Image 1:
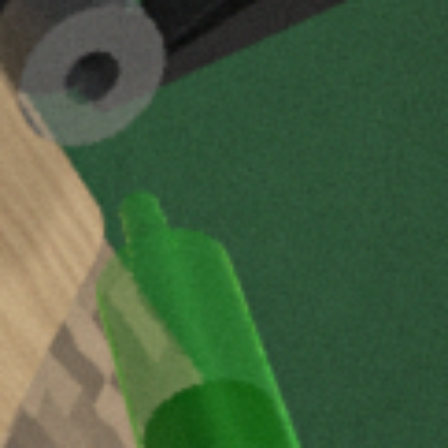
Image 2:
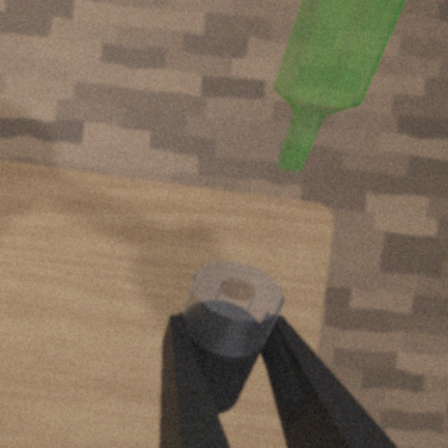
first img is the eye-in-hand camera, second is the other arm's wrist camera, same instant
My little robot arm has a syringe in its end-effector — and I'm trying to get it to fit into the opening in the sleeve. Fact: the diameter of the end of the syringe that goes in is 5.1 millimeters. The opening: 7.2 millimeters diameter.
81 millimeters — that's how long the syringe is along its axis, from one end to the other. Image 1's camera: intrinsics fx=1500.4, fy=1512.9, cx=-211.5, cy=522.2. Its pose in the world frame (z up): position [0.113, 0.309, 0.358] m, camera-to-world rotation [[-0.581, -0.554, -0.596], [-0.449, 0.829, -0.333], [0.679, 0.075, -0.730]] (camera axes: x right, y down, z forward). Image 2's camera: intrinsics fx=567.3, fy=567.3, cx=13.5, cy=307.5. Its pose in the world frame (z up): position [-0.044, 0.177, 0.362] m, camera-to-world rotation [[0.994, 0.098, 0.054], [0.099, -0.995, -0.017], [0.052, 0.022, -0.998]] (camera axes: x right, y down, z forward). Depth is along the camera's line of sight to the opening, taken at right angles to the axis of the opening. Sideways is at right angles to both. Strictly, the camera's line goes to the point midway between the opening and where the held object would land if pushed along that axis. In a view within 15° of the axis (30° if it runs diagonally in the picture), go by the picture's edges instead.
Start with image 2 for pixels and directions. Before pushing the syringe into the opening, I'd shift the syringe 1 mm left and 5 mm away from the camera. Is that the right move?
No. That move goes the wrong way. Tilt the syringe's tail end 10° towards the camera, pivoting on its leading end. Shift the syringe 1 mm left and 5 mm towards the camera. Then guide it straight in.
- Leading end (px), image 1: x=138, y=207
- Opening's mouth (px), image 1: x=92, y=78
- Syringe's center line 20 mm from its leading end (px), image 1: x=176, y=325
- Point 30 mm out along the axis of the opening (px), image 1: x=186, y=214
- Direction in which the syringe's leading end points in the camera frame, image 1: [-0.04, -0.74, 0.67]
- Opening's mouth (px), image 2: x=237, y=289
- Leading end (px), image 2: x=289, y=167
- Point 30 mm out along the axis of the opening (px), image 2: x=284, y=166
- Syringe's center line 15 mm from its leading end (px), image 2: x=320, y=83
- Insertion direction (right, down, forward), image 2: [0.00, 0.70, 0.71]
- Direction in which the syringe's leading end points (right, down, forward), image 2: [-0.07, 0.81, 0.59]
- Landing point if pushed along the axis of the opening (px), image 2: x=245, y=277
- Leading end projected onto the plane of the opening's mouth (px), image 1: x=56, y=81
